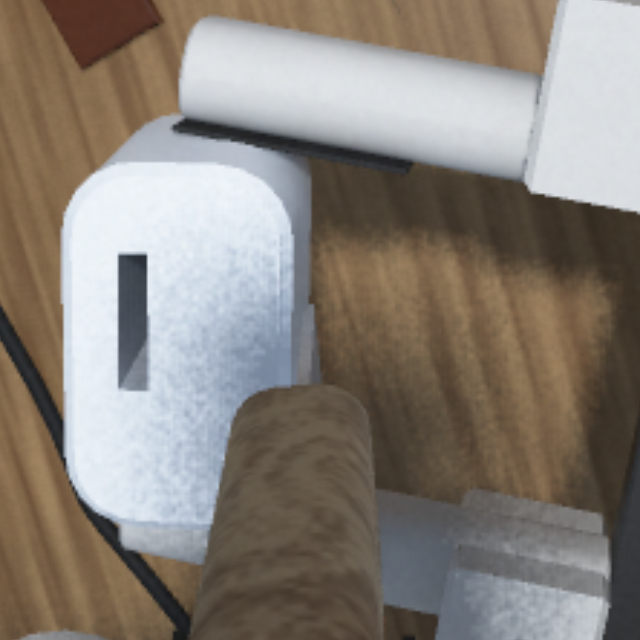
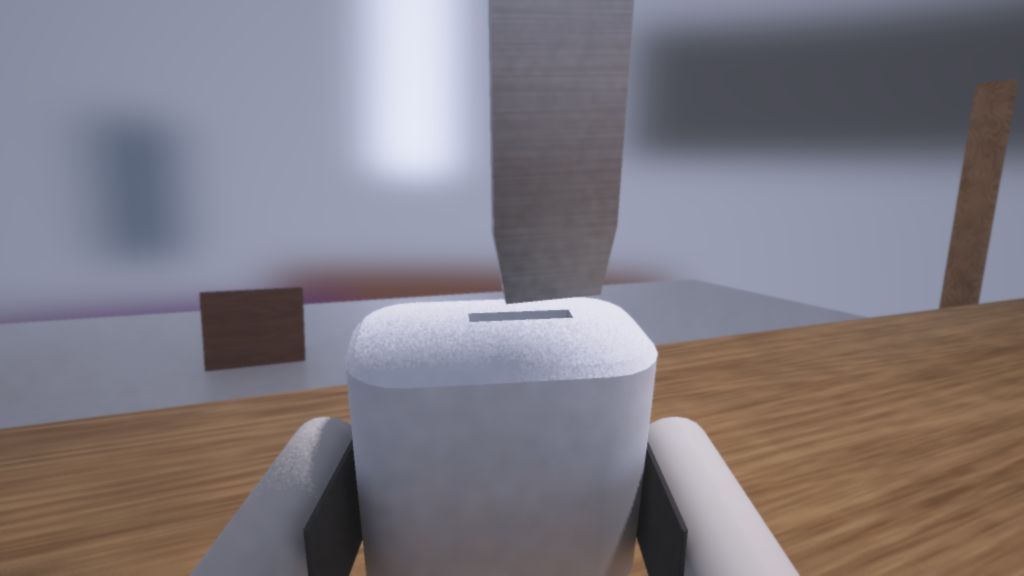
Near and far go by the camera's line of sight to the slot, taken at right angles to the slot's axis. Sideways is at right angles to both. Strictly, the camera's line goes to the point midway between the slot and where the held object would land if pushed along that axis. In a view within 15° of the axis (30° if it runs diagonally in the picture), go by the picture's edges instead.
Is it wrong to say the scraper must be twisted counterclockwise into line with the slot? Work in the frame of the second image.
Yes
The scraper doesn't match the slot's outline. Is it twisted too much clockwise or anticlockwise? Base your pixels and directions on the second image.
anticlockwise
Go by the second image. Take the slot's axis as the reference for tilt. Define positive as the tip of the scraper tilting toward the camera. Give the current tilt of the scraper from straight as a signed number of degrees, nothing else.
-2
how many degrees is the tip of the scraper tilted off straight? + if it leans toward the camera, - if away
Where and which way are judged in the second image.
-2°
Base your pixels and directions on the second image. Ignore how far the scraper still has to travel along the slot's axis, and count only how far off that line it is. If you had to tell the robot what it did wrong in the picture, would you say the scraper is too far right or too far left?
I'd say it's too far right.
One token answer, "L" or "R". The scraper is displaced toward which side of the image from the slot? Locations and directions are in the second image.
R
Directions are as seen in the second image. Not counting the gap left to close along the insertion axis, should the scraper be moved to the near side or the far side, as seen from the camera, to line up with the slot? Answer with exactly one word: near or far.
far
